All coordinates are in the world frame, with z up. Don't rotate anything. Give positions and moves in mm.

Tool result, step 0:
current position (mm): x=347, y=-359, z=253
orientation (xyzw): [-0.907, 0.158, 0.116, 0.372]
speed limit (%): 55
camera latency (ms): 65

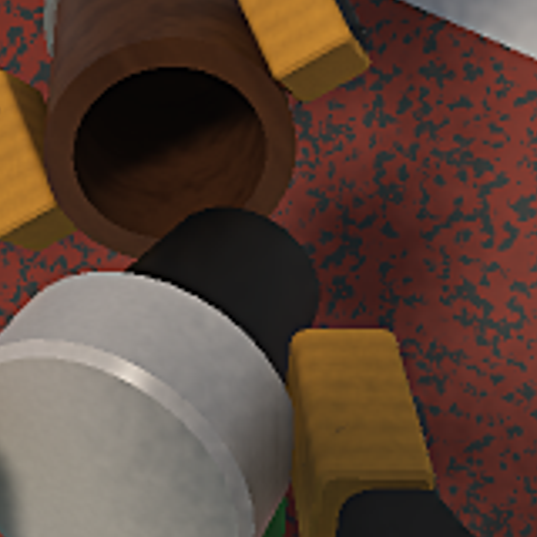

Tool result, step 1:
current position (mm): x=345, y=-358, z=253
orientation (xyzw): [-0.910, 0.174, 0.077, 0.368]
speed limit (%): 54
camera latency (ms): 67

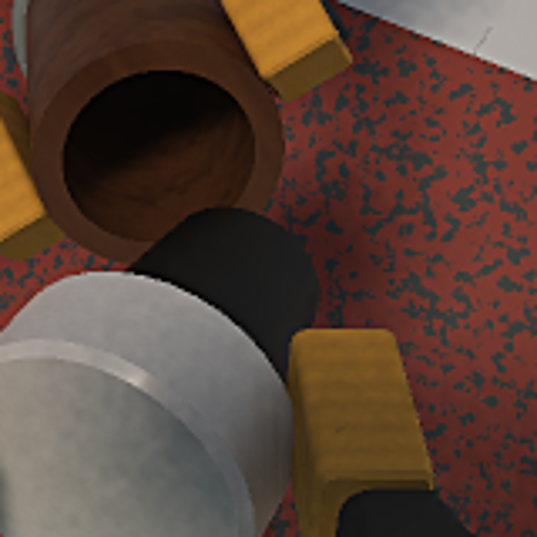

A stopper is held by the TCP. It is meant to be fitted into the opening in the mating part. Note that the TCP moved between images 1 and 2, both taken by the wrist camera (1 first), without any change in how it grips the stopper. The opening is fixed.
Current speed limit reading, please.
54%

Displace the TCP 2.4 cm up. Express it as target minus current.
x=0, y=0, z=24

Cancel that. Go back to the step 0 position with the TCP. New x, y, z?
x=347, y=-359, z=253
